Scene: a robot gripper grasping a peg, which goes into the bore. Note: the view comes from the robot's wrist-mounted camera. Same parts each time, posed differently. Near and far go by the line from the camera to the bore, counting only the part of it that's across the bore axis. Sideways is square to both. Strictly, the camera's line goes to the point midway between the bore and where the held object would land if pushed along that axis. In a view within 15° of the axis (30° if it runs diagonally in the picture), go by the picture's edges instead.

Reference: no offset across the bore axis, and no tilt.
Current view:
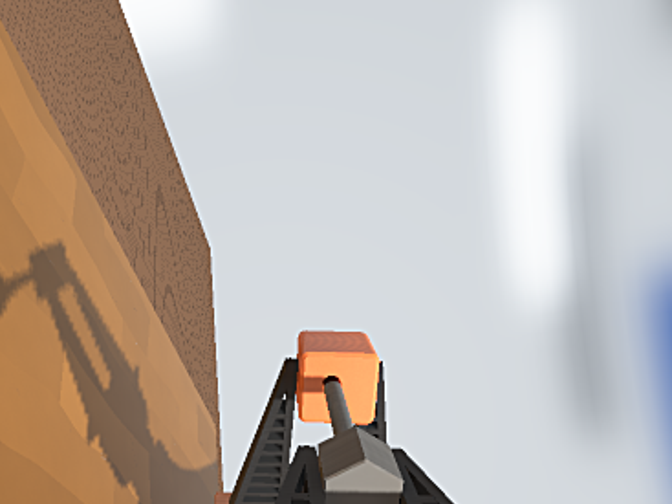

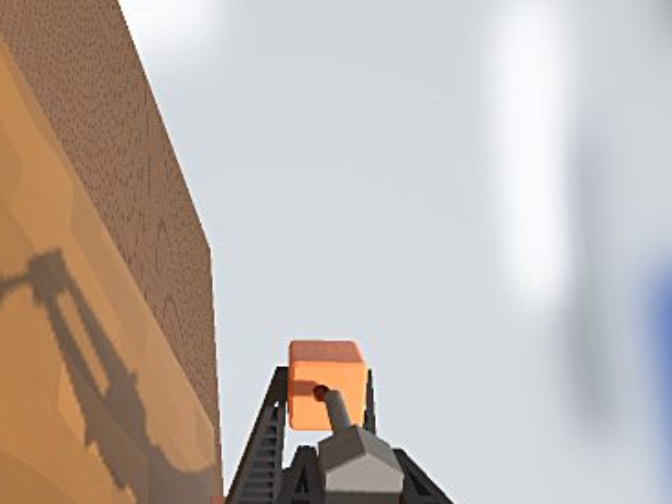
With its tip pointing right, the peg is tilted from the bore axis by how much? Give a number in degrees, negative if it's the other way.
-1
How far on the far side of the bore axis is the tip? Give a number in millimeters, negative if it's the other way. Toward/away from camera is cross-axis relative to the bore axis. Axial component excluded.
-0.9
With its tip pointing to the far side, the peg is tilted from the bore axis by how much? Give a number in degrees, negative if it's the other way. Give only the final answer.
+3

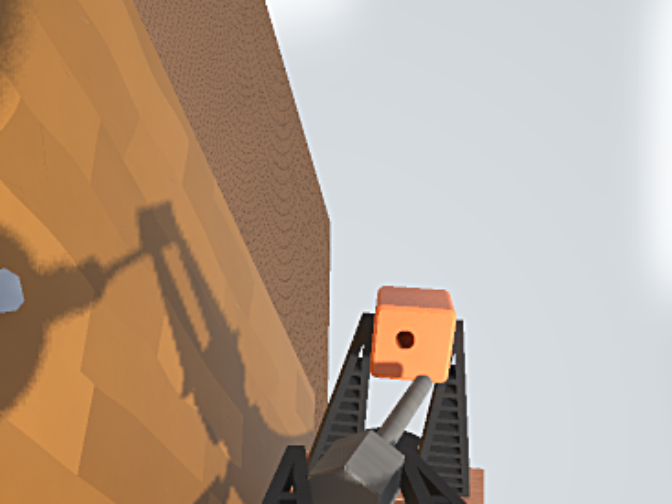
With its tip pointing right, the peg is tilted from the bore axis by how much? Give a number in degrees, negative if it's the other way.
+16
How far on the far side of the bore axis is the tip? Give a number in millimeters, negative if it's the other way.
+11.0
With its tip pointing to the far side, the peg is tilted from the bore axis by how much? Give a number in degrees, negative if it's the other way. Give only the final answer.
-1

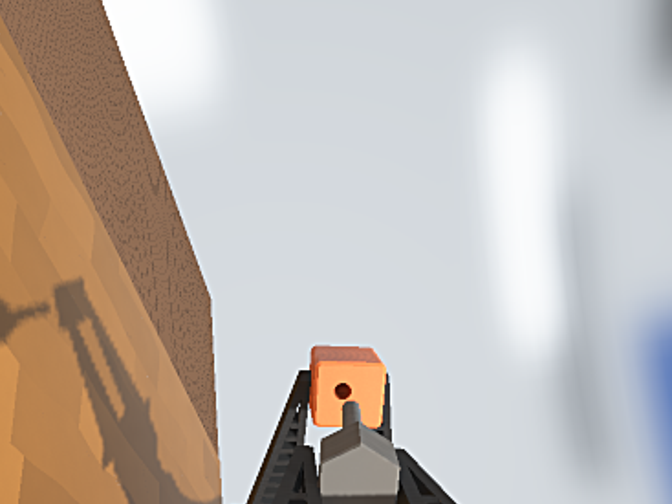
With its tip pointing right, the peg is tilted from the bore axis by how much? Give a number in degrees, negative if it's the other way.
+4
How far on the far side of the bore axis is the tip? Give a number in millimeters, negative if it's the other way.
-1.2
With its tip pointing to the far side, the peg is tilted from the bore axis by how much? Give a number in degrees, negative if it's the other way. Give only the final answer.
+5

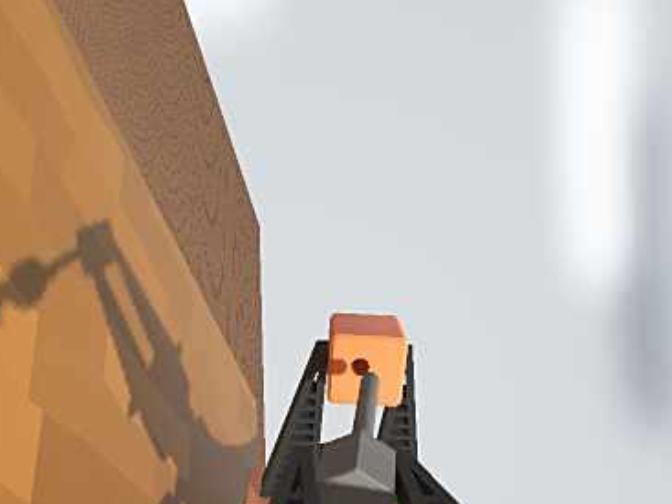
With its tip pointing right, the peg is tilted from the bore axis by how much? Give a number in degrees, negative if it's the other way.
+7
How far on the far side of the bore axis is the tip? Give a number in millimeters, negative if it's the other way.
+0.5
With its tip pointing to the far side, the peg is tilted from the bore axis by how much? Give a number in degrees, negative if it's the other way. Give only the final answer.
-1

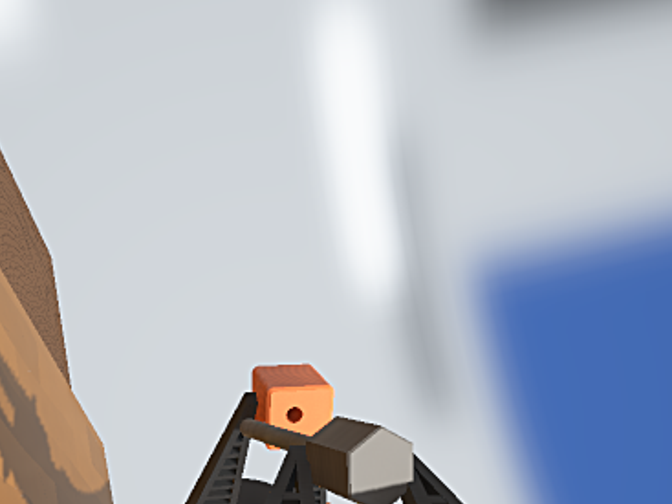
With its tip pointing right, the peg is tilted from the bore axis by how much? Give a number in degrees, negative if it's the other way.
-13
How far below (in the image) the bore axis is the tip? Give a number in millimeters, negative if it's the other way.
-8.9
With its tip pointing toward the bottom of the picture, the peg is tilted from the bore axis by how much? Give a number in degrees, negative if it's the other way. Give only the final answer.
+13

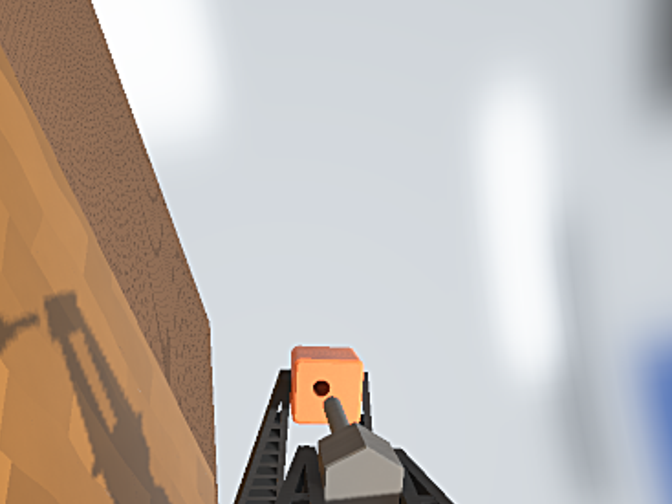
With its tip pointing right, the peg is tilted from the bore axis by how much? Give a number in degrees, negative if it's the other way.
0
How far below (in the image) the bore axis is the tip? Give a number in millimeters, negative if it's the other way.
-1.4
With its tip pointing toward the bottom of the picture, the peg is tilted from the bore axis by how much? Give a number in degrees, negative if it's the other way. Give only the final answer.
0

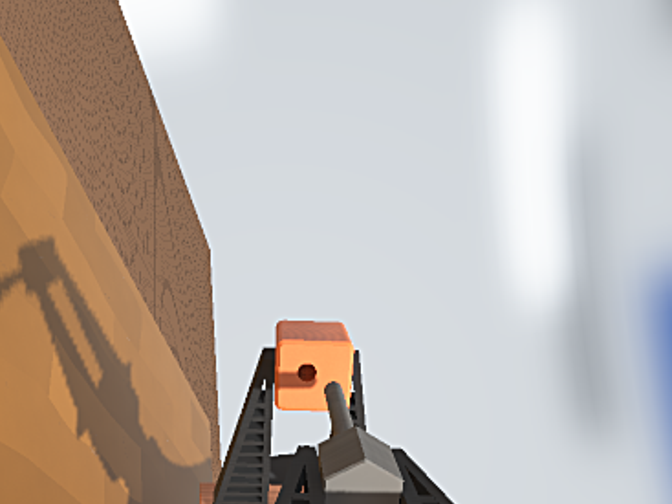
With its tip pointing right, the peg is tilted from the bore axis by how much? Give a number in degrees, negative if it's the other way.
0
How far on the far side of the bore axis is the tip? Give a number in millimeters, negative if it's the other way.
+4.3
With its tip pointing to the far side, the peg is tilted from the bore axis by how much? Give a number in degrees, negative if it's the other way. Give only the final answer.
0
